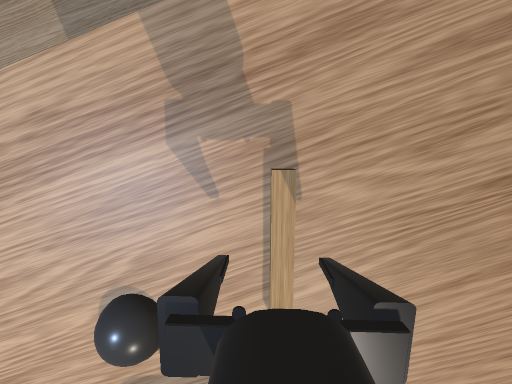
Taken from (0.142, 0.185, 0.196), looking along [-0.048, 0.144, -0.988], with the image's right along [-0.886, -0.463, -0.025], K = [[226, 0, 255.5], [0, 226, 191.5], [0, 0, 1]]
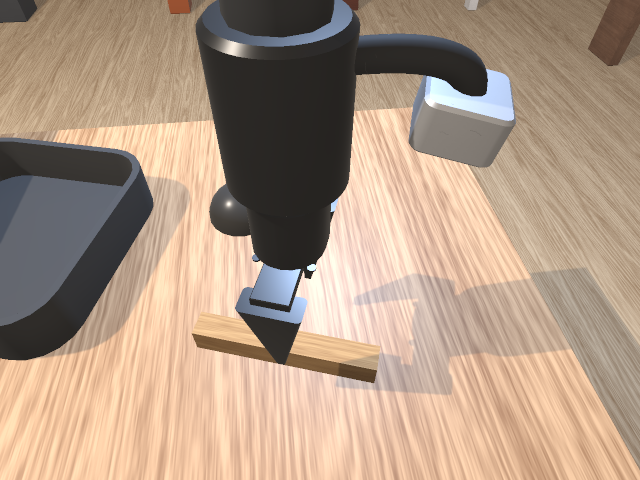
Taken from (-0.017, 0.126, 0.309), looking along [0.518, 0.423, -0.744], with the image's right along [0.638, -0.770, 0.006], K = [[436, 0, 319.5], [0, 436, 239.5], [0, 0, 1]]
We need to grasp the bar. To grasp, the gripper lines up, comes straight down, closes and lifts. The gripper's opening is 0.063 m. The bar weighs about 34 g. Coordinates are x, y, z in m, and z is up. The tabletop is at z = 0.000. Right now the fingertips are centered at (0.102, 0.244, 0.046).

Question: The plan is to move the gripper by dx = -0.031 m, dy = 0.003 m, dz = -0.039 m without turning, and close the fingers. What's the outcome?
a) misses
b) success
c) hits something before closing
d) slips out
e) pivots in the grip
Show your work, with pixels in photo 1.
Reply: Open fingertips: (265, 257) and (337, 259)
Their height above the table: 0.007 m
Way in: clear.
The fingers overlap it by 0.015 m from their tips.
Width at the pads: 0.019 m
Once gripped, the pads press on it about 10° from head-on.
Weight: about 34 g
Center of mass: (281, 249), 0.009 m horizontally from the middle of where it's gripped
The pads can hold that.
Answer: b

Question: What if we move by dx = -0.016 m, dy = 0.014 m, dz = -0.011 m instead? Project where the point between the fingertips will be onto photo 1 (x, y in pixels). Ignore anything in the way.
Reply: (283, 276)

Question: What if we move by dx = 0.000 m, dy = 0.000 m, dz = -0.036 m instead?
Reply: (271, 241)

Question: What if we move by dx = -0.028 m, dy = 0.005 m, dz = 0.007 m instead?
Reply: (307, 288)

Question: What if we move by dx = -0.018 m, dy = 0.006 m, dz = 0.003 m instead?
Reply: (291, 279)

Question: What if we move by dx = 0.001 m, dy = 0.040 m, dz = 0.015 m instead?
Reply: (244, 318)

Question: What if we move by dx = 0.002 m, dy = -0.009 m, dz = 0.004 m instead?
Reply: (278, 249)
